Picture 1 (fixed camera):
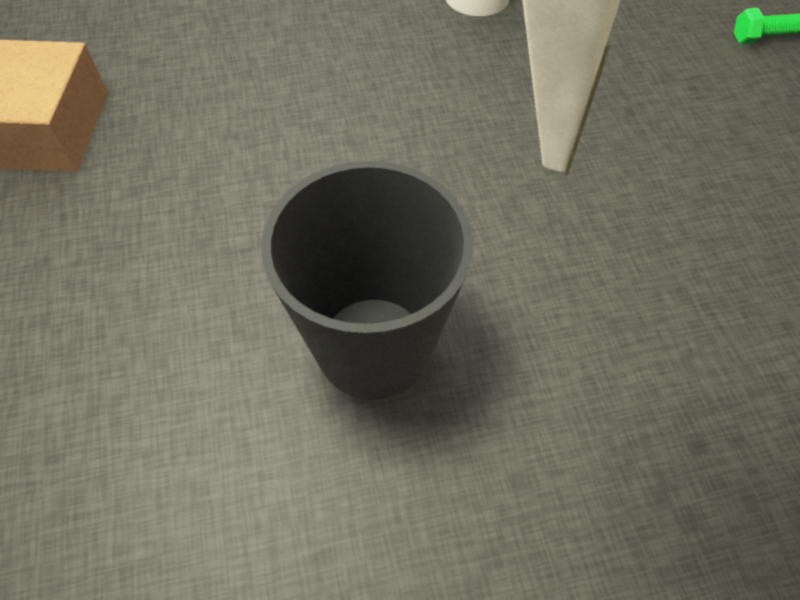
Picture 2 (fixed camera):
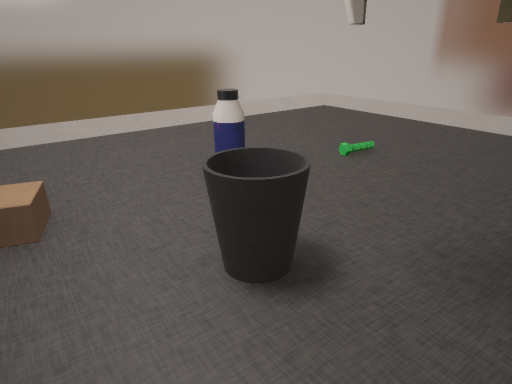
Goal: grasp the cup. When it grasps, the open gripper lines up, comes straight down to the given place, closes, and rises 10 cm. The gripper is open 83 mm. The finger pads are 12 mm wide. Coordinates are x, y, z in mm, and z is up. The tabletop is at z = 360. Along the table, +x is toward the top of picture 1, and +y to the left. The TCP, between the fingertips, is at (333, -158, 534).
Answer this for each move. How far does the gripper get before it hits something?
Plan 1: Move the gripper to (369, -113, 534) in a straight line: All the way
